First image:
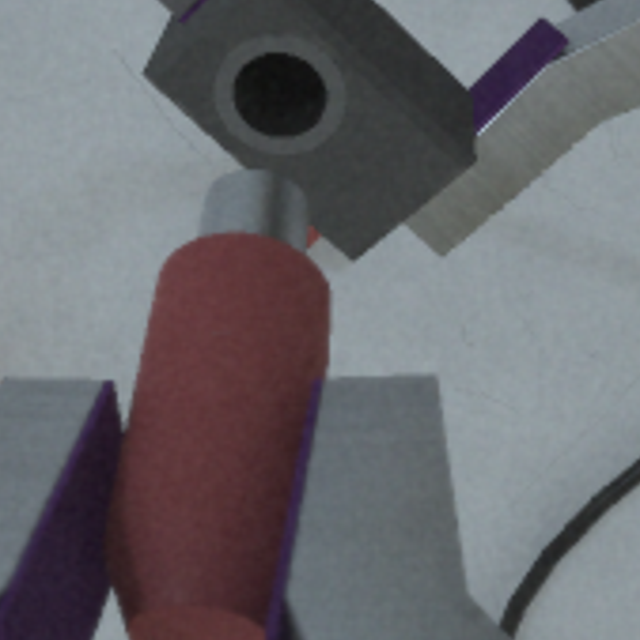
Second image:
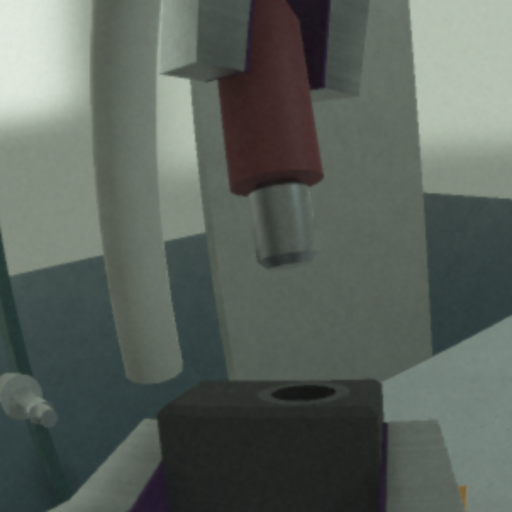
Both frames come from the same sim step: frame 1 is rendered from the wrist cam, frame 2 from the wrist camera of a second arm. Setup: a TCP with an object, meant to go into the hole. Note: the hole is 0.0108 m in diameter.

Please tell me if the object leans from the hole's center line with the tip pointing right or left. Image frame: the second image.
right
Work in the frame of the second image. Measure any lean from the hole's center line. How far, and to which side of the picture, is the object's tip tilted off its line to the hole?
7° to the right
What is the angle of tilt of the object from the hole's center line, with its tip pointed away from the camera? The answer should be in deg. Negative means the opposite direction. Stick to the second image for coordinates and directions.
-8
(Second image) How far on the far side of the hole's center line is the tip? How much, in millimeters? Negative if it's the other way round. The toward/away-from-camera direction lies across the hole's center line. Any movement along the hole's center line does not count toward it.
1.5
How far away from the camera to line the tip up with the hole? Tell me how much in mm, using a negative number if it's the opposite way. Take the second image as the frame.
-1.5
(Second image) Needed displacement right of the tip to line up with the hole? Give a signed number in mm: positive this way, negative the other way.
1.0
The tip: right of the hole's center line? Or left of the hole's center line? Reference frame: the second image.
left
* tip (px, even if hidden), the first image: (257, 199)
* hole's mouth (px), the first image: (279, 95)
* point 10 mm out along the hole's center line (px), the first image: (269, 135)
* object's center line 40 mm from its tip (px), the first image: (213, 528)
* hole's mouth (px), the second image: (303, 393)
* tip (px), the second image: (289, 266)
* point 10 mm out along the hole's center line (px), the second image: (299, 333)
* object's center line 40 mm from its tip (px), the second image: (258, 46)
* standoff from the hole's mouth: 20.8 mm
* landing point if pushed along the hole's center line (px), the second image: (297, 391)
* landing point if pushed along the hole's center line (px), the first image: (280, 110)
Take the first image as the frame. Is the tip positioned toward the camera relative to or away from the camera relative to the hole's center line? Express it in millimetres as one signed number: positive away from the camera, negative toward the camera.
1.7
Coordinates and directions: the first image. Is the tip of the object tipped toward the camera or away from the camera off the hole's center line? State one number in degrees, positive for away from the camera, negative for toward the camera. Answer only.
-10
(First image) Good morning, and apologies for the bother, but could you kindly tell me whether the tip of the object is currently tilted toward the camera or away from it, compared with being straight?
Toward
